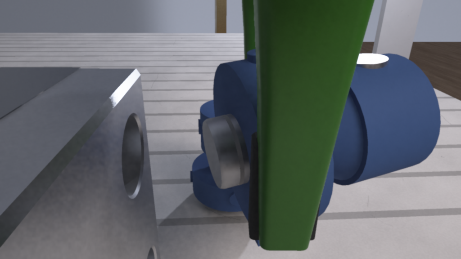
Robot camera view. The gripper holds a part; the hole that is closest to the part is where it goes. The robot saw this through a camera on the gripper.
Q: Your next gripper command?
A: Swing the part's tail end 13° down in the image and 10° toward the camera, pivoting on its leading end. Then slide it straight in.
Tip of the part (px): (211, 154)
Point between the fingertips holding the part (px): (267, 165)
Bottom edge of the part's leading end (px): (219, 188)
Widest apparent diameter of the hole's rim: 81 px
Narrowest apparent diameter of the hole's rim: 21 px
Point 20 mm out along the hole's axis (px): (229, 154)
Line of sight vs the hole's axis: 76°
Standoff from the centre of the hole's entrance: 16.1 mm
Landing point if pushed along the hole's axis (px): (134, 155)
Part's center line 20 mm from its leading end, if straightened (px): (304, 153)
